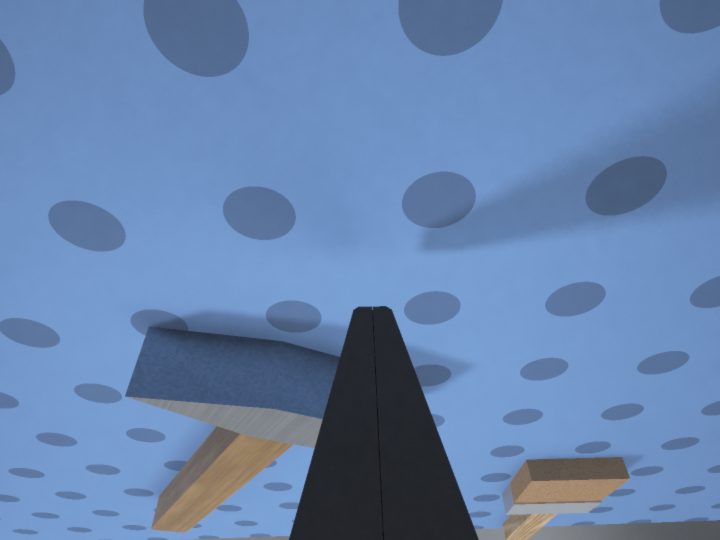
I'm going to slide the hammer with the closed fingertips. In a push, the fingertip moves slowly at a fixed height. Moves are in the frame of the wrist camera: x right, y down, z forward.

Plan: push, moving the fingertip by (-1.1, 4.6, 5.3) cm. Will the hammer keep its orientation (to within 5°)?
No

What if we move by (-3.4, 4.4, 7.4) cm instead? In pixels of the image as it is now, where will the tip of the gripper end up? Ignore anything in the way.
(287, 399)

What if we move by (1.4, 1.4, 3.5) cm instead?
(409, 343)

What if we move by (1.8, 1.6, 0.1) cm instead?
(440, 371)

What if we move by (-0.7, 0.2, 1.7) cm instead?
(346, 314)

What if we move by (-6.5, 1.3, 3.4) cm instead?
(179, 341)

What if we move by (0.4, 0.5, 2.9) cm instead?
(380, 320)

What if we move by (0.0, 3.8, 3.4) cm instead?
(369, 416)
